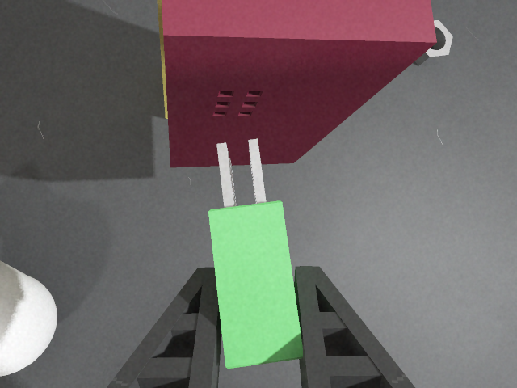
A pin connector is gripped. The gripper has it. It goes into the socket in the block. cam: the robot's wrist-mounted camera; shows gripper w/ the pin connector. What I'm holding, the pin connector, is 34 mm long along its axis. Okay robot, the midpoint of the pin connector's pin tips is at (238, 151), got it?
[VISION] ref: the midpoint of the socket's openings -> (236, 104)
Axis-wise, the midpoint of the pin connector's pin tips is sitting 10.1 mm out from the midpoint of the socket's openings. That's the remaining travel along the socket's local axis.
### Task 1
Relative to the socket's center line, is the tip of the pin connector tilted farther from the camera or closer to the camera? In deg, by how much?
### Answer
Farther, 1 degree
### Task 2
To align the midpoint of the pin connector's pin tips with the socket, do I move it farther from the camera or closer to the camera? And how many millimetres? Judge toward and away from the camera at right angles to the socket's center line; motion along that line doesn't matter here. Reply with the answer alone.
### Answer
Farther, 4.4 mm
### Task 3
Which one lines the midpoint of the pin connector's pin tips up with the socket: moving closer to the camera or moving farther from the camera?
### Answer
Farther
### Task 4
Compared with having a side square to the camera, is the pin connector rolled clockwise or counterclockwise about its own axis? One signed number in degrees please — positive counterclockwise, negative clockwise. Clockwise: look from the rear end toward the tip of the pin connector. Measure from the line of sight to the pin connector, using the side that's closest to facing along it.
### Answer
+1
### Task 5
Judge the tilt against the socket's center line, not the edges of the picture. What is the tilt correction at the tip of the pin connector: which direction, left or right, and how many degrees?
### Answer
Right, 3°
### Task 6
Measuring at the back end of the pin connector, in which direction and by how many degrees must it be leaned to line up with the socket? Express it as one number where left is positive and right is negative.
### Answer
+3°
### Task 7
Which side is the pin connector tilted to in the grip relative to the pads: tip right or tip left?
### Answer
Left
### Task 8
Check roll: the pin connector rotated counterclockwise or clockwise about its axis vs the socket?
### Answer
Counterclockwise
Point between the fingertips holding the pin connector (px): (258, 281)
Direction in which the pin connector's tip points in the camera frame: [-0.13, -0.98, 0.16]
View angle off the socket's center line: 69 degrees
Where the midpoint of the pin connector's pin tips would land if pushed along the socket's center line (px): (234, 95)
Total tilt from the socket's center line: 3 degrees
